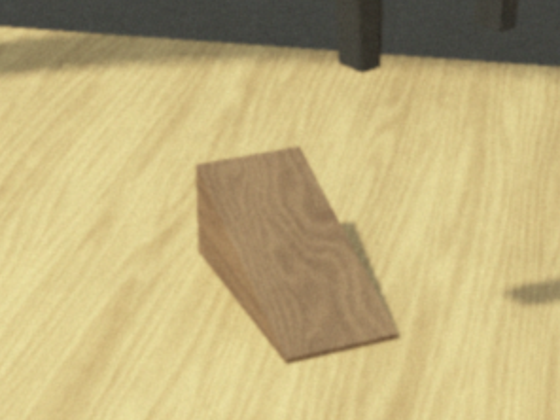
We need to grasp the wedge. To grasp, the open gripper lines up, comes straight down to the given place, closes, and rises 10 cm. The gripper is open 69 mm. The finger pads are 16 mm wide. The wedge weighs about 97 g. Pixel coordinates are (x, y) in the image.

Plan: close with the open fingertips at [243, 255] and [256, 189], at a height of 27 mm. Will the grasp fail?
Yes.
